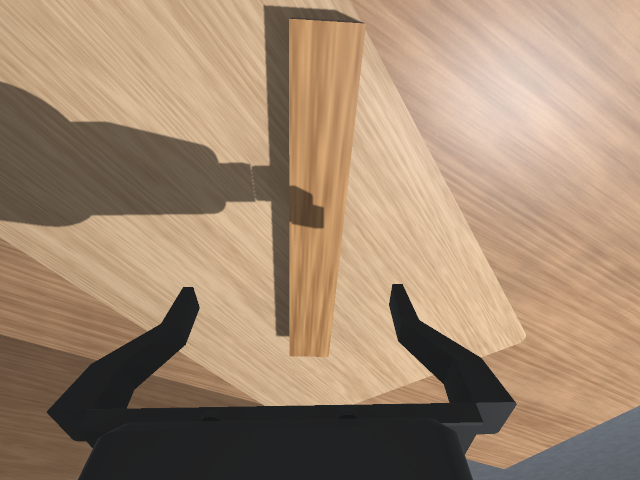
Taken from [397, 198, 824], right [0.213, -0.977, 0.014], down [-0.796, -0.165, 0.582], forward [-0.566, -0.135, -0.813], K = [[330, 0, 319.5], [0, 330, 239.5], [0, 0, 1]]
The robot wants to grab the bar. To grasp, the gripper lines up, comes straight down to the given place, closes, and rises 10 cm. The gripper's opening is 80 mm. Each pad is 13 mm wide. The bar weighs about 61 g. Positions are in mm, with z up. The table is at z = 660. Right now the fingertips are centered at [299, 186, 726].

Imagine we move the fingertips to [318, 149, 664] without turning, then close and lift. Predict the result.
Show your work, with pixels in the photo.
Open fingertips: [298, 201] and [443, 199]
Their height above the table: 4 mm
Way in: a finger hits the bar at [297, 223].
Answer: A finger hits the bar on the way in.
